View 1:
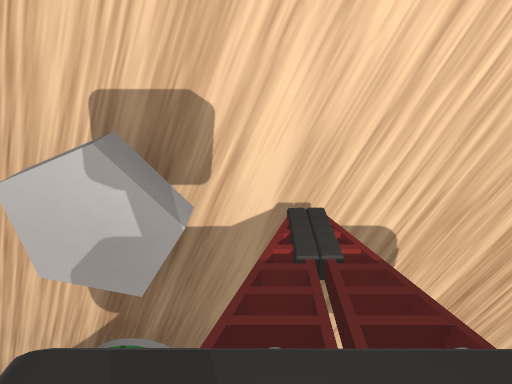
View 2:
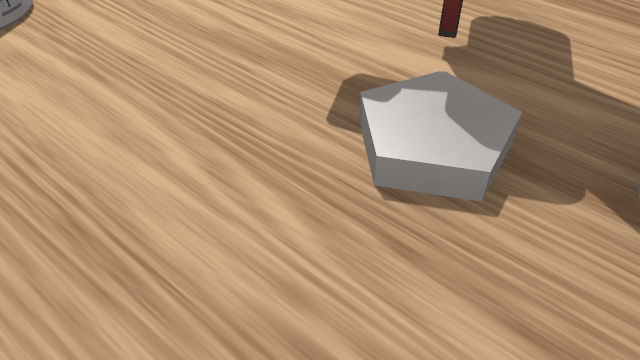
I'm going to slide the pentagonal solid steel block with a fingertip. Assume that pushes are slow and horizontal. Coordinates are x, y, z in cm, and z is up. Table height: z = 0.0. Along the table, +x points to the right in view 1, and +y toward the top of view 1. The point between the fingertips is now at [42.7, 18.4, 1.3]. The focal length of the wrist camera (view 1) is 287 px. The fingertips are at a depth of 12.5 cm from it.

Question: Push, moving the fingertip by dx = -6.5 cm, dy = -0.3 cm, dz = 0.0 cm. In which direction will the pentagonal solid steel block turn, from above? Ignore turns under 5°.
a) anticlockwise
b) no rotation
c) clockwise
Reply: b

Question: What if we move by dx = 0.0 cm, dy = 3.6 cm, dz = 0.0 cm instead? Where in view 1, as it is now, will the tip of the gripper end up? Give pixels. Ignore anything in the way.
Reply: [312, 135]

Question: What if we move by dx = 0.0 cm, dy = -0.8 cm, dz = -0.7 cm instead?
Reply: [301, 224]
